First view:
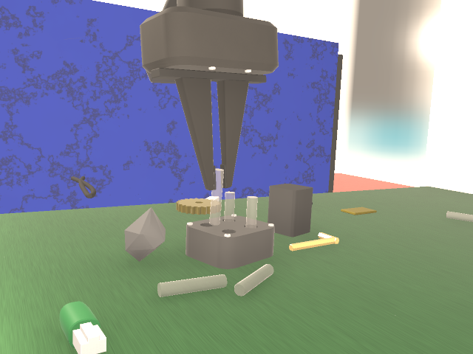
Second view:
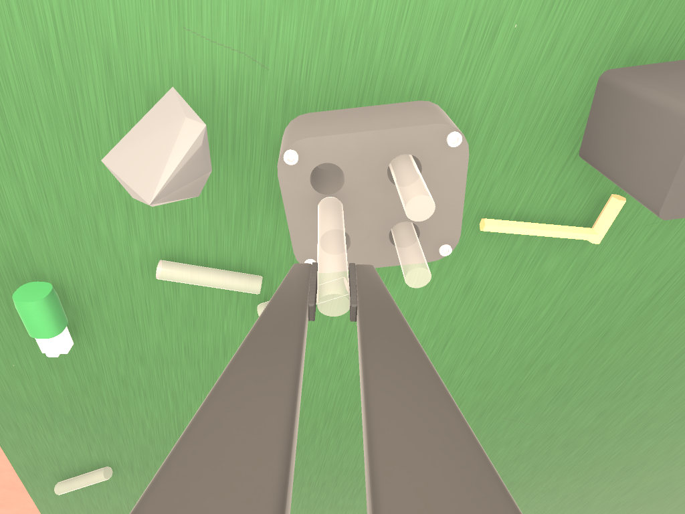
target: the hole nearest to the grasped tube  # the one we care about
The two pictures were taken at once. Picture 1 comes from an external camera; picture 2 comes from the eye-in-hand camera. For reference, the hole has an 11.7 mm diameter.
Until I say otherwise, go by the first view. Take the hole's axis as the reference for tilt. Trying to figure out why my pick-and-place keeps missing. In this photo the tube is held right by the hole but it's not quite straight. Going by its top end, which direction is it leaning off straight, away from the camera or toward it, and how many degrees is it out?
Toward the camera, 4°
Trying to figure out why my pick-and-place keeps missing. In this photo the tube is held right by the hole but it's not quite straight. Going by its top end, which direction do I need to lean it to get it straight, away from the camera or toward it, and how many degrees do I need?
Away from the camera, 4°
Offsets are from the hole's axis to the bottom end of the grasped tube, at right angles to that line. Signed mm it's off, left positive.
-6 mm
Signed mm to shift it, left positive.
6 mm
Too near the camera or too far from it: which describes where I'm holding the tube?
Too near the camera.
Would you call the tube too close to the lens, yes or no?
Yes
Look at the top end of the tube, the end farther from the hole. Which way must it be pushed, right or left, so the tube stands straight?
Left
